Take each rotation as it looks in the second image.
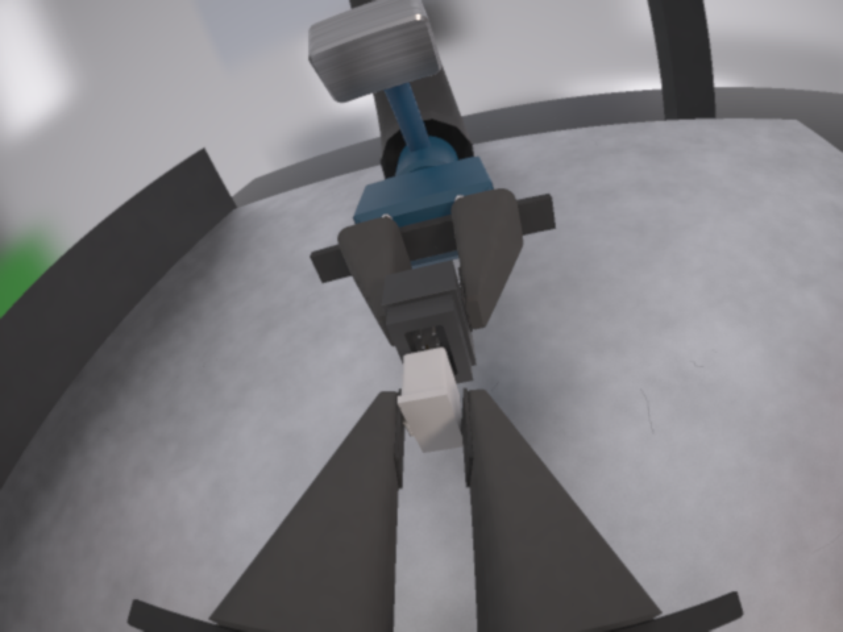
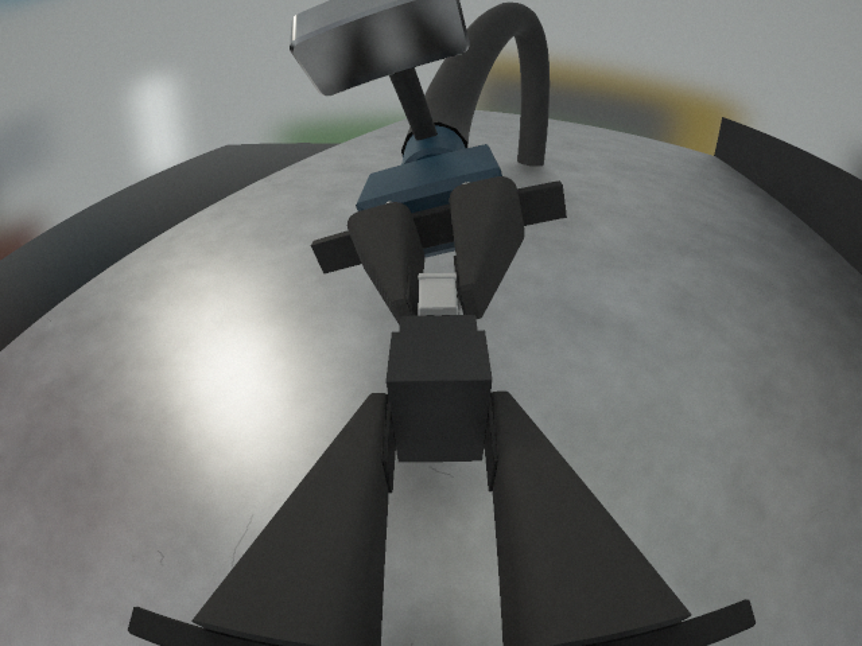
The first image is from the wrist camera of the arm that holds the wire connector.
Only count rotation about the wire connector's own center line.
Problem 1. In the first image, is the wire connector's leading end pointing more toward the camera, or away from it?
Away

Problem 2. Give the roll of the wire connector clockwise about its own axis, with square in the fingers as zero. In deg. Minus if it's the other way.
+14
